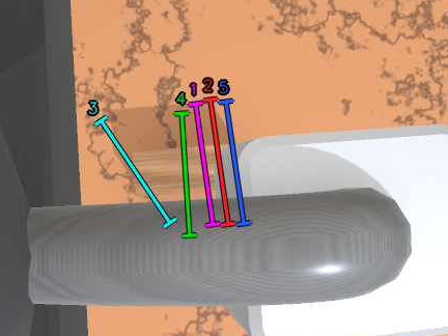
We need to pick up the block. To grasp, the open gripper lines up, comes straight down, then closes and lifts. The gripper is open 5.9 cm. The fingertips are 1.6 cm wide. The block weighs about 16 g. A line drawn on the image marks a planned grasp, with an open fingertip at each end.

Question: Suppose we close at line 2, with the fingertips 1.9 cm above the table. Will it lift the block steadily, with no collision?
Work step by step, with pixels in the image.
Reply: Open fingertips: [210, 99] and [228, 224]
Way in: clear.
The fingers overlap it by 0.7 cm from their tips.
Width at the pads: 1.9 cm
Once gripped, the pads press on it head-on.
Weight: about 16 g
Center of mass: [189, 170], 1.5 cm horizontally from the middle of where it's gripped
The pads can hold that.
Answer: Yes
